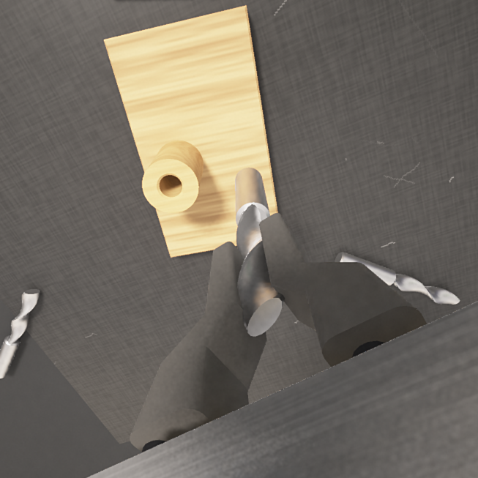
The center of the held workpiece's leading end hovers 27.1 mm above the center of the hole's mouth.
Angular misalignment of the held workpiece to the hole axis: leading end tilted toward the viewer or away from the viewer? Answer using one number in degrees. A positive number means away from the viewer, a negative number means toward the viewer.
0
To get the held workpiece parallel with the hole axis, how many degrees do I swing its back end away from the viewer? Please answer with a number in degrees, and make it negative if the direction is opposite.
0
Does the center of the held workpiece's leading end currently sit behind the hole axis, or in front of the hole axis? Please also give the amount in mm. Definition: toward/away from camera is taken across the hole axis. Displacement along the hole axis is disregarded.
in front, 18.9 mm
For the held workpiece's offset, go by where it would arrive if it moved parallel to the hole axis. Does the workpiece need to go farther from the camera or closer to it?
Farther from the camera, by 18.9 mm.
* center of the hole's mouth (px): [170, 186]
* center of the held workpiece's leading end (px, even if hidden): [248, 180]
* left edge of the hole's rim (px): [158, 184]
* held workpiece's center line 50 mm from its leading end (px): [254, 234]
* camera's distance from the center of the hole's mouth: 19.2 cm
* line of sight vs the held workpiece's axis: 18°
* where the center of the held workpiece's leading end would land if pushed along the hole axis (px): [246, 161]
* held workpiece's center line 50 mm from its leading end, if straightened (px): [254, 234]
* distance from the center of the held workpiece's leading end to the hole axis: 37.6 mm
